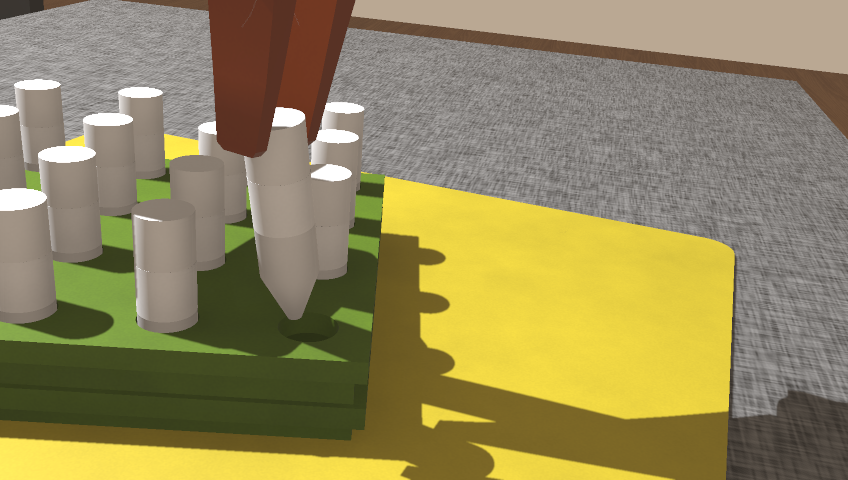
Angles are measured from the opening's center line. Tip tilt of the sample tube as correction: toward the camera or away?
As correction, the tip should be tilted 4.7° toward the camera.
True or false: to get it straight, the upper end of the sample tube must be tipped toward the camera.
False
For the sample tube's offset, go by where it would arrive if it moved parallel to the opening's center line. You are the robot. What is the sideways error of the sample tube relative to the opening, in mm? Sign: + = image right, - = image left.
-3.8 mm
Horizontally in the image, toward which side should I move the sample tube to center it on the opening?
The right.
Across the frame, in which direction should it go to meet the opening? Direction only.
right
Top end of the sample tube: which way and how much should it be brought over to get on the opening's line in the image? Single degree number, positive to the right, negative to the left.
6.5°
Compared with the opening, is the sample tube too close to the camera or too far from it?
Too far
